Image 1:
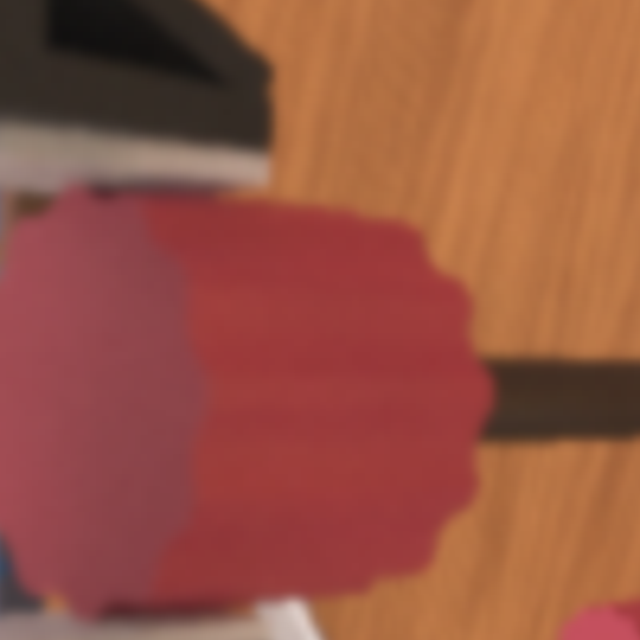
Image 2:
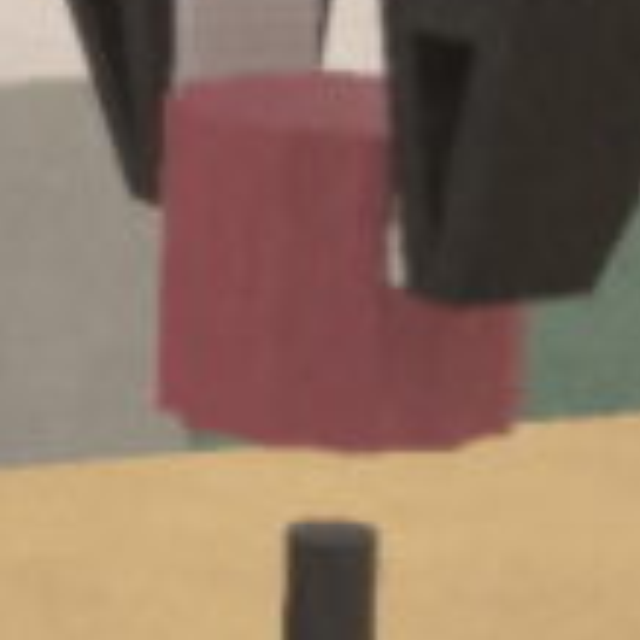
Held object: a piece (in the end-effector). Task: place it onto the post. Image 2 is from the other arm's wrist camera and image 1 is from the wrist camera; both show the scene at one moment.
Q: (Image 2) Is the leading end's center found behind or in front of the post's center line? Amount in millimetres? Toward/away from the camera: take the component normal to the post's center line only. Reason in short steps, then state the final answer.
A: Image 2: leading end at [337, 408], post at [332, 531]
Image 1: leading end at [351, 401], post at [444, 400]
Let g be the gap along the axis, d the offset away from image 2's camera, and s the offset to the right in image 2
s ≈ 0.0 mm
In image 2 it looks 6.8 mm out along the axis: 0.96 g + 0.27 d = 6.8
In image 1 it looks 0.0 mm across the axis (down is positive): -0.82 d + 0.57 s = 0.0
Solving: g = 7.1 mm, d = 0.0 mm
Answer: 0.0 mm
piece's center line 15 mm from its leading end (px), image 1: [118, 401]
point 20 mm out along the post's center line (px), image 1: [154, 401]
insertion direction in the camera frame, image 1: [0.61, 0.03, 0.79]
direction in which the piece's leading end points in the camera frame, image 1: [0.61, 0.03, 0.79]
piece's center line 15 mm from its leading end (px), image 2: [349, 145]
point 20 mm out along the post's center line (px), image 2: [347, 182]
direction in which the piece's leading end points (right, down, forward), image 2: [-0.02, 0.98, 0.19]
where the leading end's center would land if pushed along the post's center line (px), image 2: [332, 531]
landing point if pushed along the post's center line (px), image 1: [444, 400]
